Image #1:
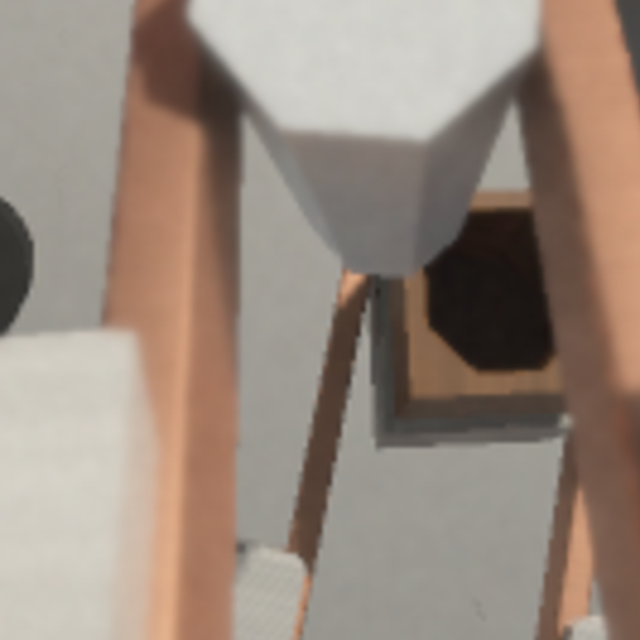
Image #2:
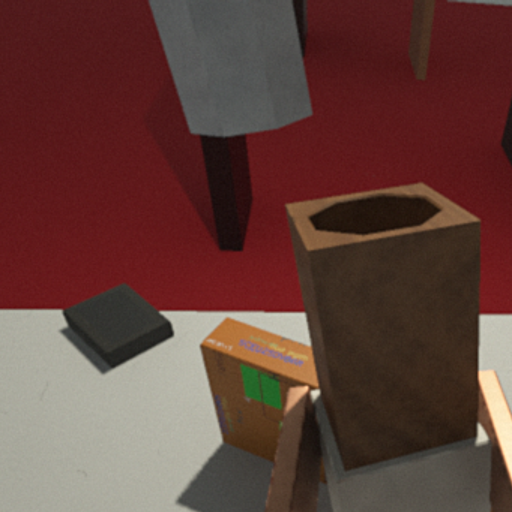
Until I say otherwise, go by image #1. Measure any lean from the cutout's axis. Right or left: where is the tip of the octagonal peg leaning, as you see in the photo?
right
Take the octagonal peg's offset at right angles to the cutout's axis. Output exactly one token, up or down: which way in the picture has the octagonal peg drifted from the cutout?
up
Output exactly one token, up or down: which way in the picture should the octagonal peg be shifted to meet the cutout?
down
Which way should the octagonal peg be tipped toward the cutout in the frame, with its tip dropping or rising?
dropping
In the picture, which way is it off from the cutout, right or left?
left
